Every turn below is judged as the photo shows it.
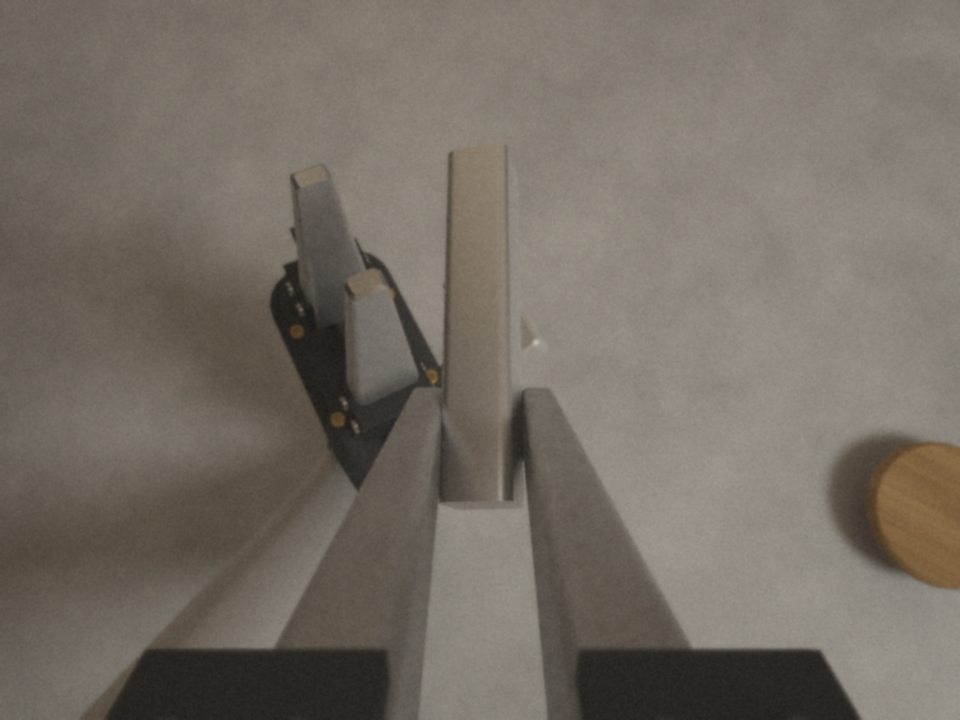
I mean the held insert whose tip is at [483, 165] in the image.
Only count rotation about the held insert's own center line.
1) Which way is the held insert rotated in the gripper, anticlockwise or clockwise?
Anticlockwise
